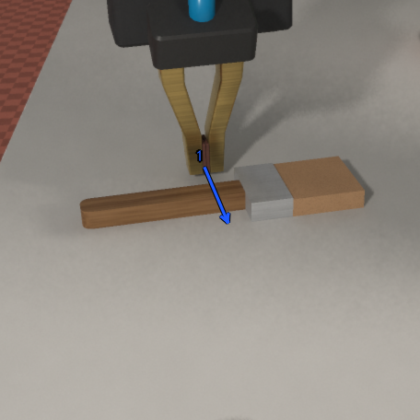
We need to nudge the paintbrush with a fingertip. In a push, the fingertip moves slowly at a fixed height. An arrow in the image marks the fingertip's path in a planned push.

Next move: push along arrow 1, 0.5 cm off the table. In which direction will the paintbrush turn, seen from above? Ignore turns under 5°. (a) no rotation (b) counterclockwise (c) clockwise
b
